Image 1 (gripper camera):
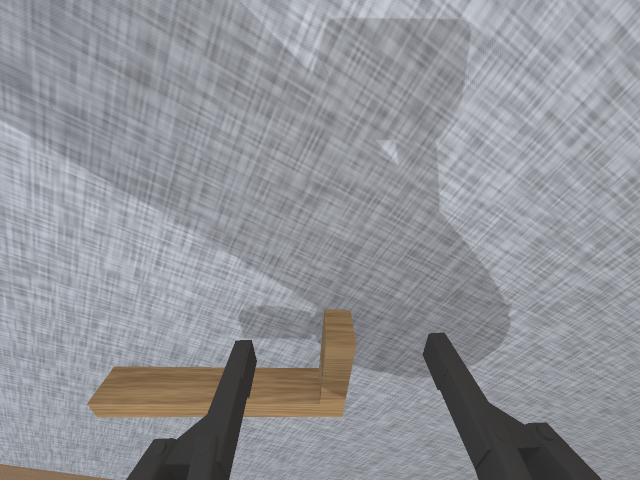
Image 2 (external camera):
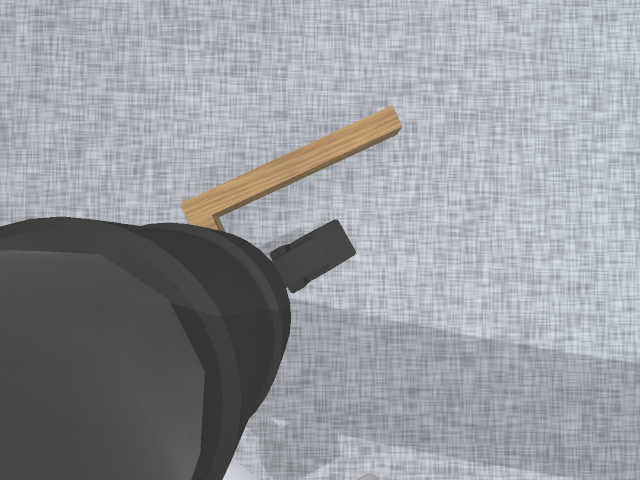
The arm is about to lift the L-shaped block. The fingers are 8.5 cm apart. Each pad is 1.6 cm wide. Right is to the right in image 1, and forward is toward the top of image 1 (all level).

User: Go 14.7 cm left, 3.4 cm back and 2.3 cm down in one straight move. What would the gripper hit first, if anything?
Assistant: The L-shaped block
